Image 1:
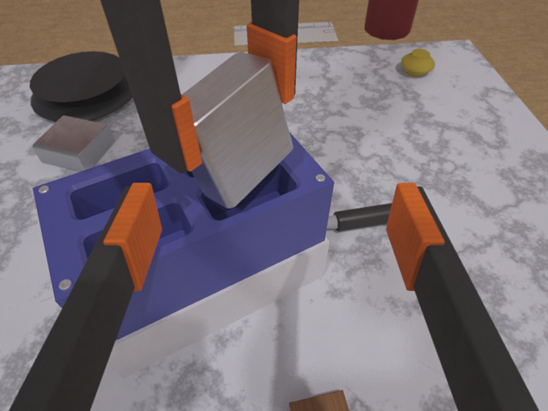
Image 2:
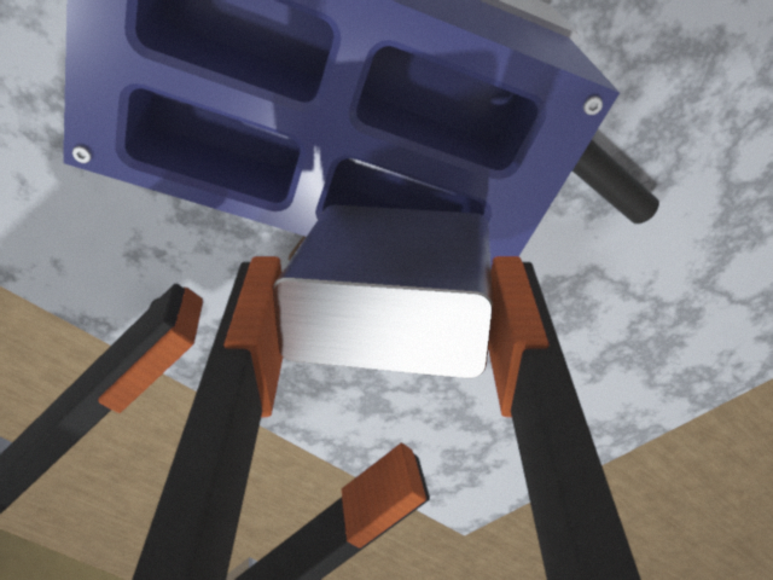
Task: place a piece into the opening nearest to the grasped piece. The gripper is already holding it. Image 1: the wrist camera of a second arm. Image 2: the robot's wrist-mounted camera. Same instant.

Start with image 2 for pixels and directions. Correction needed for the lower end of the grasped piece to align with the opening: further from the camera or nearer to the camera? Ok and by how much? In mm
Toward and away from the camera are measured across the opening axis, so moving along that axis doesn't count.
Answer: 2 mm nearer
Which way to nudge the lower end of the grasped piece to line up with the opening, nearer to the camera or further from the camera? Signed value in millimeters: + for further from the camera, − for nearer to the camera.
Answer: -2
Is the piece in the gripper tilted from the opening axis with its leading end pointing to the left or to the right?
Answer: Right
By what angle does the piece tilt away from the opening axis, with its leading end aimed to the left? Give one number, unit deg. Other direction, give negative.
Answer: -7
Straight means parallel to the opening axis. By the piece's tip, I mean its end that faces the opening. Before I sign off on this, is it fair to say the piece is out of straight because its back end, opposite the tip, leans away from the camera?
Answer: No
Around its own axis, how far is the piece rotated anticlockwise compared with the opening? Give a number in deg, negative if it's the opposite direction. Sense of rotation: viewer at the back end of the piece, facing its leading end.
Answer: 20
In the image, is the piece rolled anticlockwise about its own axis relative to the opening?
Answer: Yes
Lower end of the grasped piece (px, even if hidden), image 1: (249, 169)
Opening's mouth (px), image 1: (249, 187)
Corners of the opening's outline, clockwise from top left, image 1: (197, 190), (278, 159), (299, 184), (214, 220)
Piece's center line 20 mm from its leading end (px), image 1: (237, 139)
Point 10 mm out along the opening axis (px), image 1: (247, 174)
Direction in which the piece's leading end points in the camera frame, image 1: [0.23, 0.63, 0.74]
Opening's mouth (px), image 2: (403, 214)
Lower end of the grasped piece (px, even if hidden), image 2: (403, 244)
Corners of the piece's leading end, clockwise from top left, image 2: (324, 205), (487, 215), (481, 281), (326, 270)
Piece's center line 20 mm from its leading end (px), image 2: (395, 273)
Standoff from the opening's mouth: 15 mm
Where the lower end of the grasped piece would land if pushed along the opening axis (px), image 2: (402, 218)
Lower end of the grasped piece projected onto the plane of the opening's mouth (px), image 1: (250, 189)
